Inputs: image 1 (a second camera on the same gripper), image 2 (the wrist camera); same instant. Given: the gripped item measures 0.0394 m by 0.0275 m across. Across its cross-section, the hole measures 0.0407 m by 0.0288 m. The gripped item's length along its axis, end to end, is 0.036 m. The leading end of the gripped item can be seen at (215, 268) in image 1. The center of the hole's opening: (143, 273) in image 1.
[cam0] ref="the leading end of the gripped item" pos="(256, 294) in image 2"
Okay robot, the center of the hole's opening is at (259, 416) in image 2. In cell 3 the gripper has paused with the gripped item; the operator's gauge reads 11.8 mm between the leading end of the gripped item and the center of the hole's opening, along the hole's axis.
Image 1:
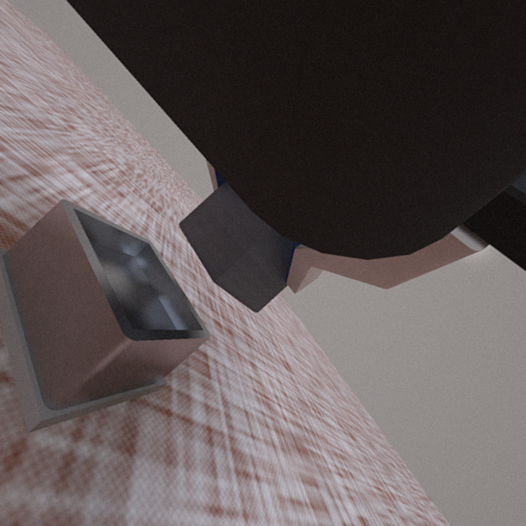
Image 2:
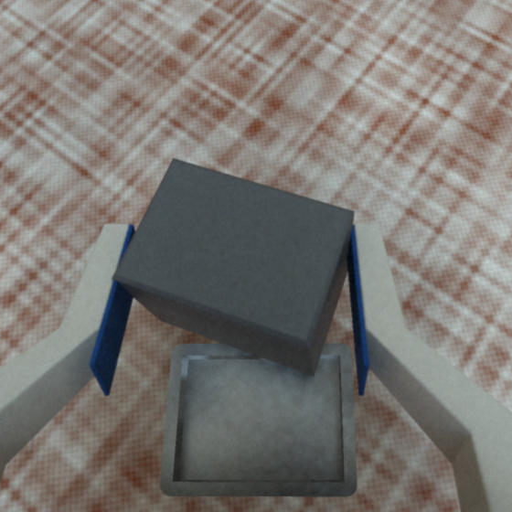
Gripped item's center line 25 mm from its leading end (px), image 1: (262, 225)
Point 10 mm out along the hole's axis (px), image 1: (168, 251)
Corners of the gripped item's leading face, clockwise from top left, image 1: (179, 227), (216, 259), (253, 312), (213, 282)
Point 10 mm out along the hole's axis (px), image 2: (256, 414)
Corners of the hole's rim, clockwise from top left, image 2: (182, 355), (340, 355), (344, 482), (172, 482)
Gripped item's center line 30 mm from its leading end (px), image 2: (238, 253)
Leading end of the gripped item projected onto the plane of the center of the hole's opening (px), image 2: (260, 305)
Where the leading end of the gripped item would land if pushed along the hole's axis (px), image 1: (193, 287)

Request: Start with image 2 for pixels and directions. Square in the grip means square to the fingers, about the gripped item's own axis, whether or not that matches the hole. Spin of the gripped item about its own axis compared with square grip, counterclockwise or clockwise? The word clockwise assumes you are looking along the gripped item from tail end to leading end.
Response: Clockwise

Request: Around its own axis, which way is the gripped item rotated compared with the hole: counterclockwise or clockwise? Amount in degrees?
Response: Clockwise, 19.5 degrees

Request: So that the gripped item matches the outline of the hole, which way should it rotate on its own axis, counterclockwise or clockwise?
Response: Counterclockwise

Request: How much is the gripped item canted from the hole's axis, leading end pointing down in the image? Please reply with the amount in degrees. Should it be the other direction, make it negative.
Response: 2.4

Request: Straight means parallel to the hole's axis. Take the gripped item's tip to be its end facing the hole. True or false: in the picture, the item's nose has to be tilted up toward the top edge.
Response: True

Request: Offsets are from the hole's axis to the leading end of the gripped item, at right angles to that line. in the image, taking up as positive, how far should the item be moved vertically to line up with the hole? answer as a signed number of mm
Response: -27.3 mm

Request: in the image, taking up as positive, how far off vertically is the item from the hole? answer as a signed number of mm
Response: +27.3 mm

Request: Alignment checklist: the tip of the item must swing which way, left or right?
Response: left

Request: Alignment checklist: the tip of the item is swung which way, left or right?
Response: right
